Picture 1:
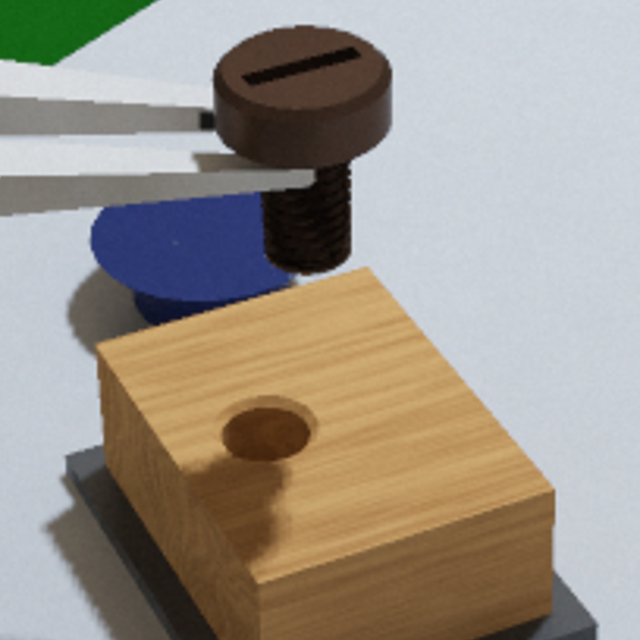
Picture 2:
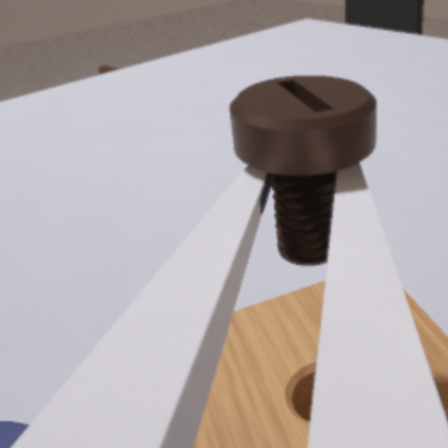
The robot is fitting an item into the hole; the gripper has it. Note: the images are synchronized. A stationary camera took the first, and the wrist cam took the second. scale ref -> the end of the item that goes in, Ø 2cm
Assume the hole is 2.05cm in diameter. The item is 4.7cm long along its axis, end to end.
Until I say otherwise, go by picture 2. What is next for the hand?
Move the item 2.3 mm right and 11.1 mm towards the camera. Then push it straight in.
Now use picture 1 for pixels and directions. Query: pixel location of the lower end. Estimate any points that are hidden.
[307, 251]
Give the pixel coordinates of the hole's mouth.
[265, 427]
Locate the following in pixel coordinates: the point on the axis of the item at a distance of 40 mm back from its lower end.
[302, 96]
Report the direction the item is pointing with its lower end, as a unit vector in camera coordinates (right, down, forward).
[0.04, 0.81, 0.58]
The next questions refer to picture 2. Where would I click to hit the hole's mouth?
[324, 391]
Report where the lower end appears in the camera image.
[310, 247]
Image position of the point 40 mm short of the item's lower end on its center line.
[304, 121]
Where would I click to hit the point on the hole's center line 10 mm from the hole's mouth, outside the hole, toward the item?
[323, 368]
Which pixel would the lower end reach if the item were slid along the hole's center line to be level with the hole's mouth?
[315, 364]
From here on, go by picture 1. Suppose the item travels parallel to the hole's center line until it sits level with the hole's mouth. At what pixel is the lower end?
[313, 420]
